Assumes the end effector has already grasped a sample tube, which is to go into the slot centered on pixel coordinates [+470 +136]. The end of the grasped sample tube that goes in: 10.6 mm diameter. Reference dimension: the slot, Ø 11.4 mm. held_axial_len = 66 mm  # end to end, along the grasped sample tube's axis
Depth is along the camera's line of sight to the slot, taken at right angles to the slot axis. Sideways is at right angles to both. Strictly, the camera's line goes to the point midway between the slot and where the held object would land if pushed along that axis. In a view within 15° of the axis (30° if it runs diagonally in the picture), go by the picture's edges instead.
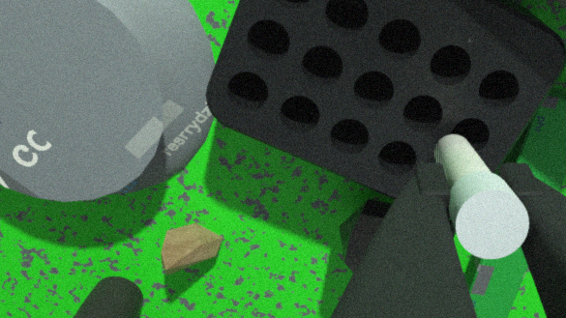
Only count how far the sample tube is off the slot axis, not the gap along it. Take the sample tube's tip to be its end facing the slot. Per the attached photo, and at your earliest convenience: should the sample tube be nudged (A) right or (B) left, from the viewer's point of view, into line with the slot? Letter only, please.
A
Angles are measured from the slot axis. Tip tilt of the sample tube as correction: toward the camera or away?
As correction, the tip should be tilted 14° toward the camera.
